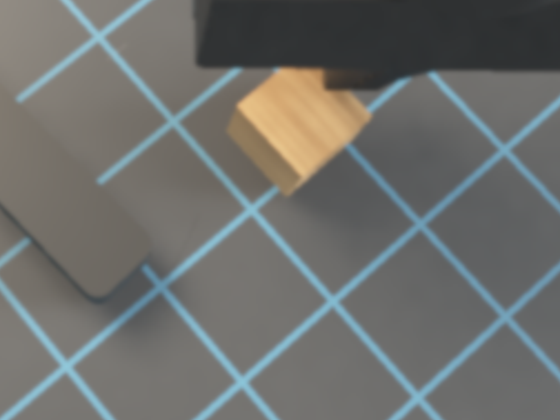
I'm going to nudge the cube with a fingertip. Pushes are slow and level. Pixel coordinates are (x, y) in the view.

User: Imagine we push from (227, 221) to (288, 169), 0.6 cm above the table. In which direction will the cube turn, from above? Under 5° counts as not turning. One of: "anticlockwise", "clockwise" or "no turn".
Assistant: anticlockwise
